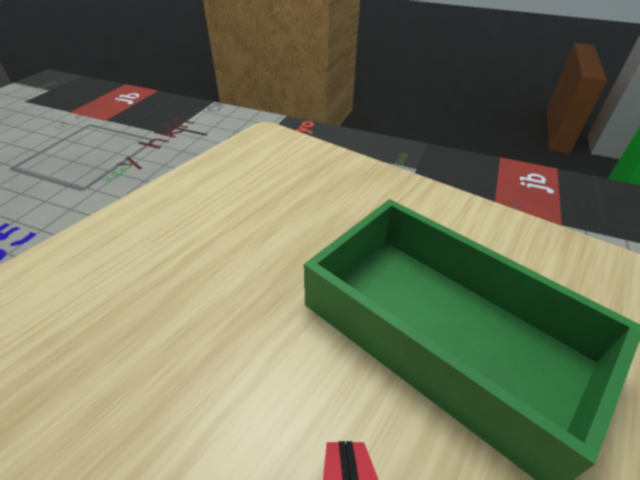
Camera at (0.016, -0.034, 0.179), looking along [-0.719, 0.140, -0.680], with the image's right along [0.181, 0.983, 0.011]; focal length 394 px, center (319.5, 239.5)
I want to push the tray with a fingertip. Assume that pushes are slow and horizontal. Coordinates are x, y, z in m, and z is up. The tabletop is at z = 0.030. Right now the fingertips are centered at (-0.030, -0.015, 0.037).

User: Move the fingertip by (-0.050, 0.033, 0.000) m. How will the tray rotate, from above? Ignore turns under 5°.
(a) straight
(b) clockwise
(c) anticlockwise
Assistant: b

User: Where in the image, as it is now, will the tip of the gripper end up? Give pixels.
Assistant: (392, 316)

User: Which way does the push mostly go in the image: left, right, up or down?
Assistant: up

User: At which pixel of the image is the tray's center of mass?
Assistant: (451, 320)

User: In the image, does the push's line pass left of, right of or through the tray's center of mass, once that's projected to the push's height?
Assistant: Left of it

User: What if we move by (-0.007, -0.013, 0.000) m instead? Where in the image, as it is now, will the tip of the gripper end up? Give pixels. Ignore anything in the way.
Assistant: (305, 435)

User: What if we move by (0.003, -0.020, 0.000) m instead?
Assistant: (287, 471)

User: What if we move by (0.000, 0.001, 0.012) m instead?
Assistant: (348, 434)
